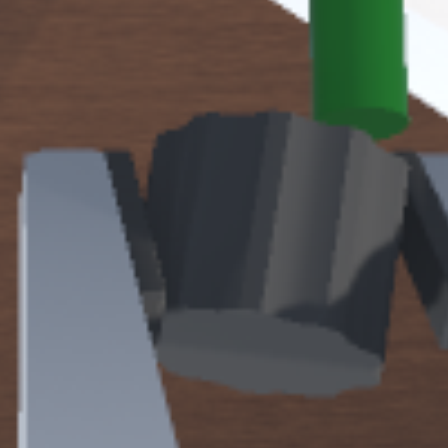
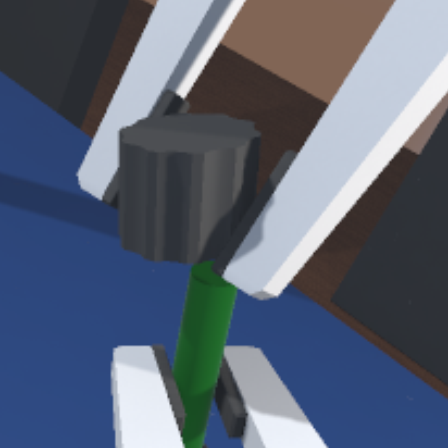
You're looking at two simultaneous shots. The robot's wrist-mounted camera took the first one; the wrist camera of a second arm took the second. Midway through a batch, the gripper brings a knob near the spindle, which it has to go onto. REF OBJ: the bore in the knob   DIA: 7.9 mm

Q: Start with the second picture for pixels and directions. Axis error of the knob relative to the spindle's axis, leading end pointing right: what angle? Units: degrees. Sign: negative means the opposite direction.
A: 7
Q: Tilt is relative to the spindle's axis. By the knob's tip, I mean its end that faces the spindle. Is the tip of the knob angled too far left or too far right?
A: Too far right
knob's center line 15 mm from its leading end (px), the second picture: x=187, y=143
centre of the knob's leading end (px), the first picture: x=278, y=165
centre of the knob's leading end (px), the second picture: x=183, y=237
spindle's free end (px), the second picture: x=215, y=273
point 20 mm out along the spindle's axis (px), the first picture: x=367, y=355
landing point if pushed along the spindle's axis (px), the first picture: x=278, y=123
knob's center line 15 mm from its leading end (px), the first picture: x=253, y=332
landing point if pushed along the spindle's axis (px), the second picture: x=180, y=257
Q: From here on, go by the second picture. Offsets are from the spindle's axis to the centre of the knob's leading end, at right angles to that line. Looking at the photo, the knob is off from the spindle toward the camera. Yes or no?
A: No
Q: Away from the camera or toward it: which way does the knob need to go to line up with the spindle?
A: toward
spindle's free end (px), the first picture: x=360, y=125
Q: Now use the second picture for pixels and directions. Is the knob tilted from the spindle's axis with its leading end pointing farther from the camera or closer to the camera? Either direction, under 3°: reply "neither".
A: closer
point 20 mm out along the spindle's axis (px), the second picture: x=239, y=153
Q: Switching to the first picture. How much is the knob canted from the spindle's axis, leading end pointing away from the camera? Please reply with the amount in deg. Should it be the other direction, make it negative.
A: 3
